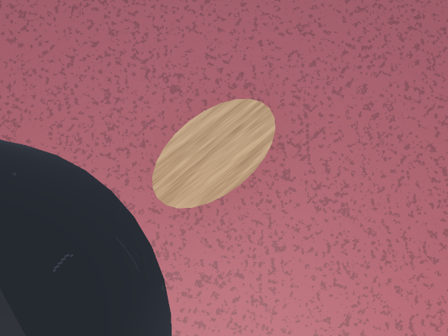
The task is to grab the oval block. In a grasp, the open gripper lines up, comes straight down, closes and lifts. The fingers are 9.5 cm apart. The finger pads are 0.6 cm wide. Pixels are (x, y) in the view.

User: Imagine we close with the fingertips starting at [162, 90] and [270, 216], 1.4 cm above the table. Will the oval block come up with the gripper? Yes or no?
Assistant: Yes
